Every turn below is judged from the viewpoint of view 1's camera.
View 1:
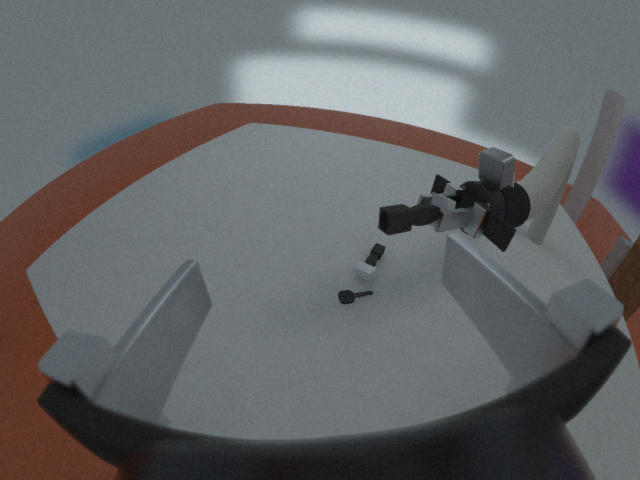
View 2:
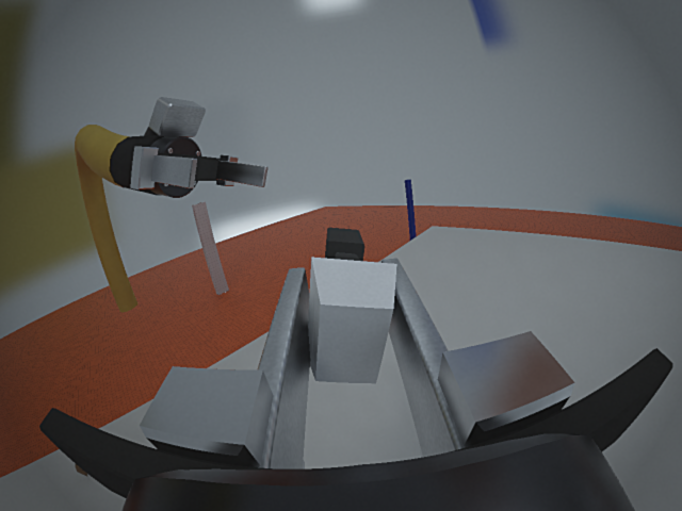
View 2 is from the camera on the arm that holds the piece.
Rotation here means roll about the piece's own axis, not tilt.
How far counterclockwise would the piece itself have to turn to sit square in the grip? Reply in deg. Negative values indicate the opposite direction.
-11
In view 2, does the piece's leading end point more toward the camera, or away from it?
Away
